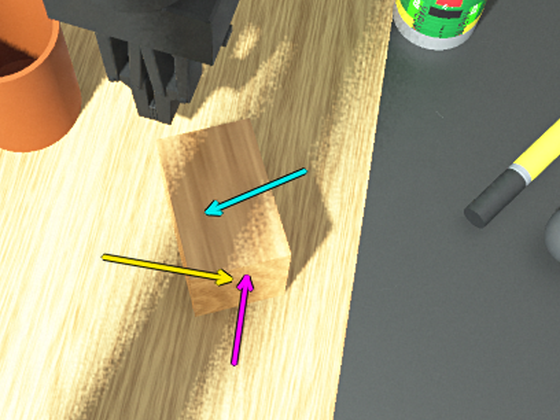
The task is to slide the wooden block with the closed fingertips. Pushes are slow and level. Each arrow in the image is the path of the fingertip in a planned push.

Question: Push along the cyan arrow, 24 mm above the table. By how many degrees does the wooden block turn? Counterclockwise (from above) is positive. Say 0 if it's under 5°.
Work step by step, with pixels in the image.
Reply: The push goes from [304, 171] to [207, 212].
In the image, it goes mostly left.
The center of mass is at [221, 219]. Projected to the push's height, it's at [222, 227].
The push's line passes above the center of mass.
Pushing left, above the center of mass, turns it counterclockwise.
Answer: 52
